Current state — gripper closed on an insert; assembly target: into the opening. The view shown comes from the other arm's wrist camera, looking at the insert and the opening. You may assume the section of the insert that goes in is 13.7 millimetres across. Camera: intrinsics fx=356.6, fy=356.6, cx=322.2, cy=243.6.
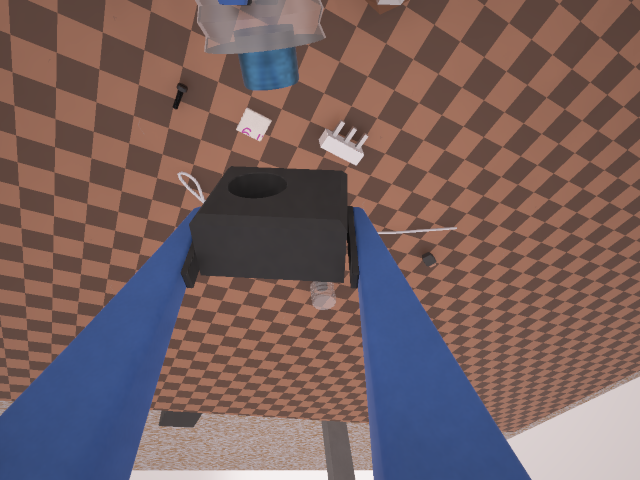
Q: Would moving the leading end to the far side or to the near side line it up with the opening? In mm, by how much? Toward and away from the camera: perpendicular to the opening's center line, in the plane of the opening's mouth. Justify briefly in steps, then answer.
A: Leading end at (272, 83), opening at (257, 184)
Gap along the axis ≈ 23.5 mm
Pushed straight in, it lands at (277, 172)
Its miss has a component of 10.5 px to the far side
Scale that way ≈ 1.51 px/mm
Offset = 10.5 / 1.51 = 7.0 mm
So: Near side, 7.0 mm
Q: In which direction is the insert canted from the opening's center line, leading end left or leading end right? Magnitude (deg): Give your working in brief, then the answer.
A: Leading end at (272, 83)
10 mm back along its center line: (264, 37)
If it were straight, that would be at (269, 37)
The difference has a component of 4.7 px left
At about 4.36 px/mm, that's 4.7 / 4.36 = 1.1 mm
Its rear end leans asin(1.1 / 10) = 6° that way, so its leading end points right
So: Right, 6 degrees
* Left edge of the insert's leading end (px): (246, 87)
